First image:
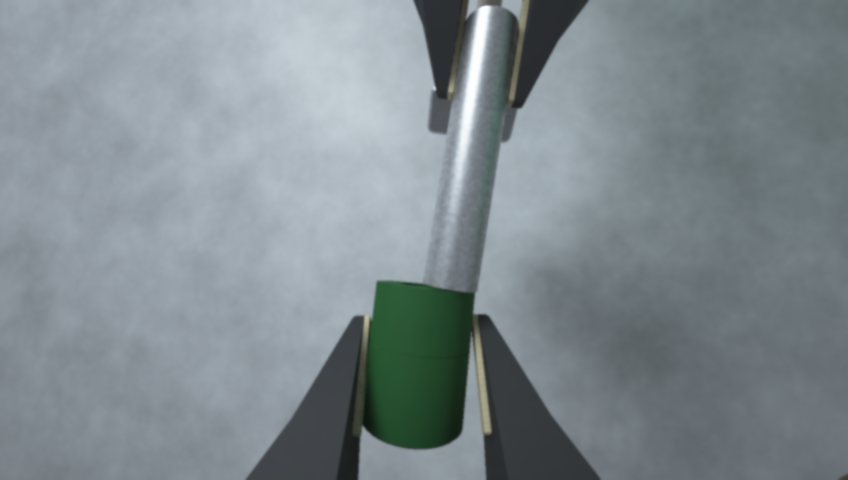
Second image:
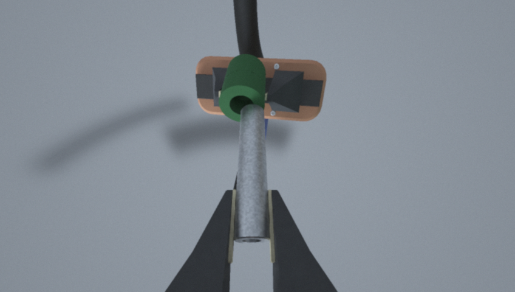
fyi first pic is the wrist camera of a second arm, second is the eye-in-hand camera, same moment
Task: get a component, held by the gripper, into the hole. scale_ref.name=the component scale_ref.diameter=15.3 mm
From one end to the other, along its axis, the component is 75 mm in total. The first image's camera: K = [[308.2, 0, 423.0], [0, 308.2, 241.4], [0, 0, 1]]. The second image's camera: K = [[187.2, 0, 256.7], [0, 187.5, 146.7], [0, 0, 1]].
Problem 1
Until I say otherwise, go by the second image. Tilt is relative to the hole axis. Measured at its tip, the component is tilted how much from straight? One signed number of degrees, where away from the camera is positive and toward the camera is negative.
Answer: -2.6°
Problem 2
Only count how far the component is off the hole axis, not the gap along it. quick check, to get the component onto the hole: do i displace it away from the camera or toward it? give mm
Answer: toward the camera, 4 mm
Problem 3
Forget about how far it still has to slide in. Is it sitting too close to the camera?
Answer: No
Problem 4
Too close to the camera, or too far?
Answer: Too far.
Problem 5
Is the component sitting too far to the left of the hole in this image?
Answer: No
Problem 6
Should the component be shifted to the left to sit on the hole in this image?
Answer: Yes
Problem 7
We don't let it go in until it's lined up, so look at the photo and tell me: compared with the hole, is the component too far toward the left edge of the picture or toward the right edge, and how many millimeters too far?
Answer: Toward the right edge, 7 mm
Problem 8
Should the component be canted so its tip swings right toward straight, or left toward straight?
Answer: Right
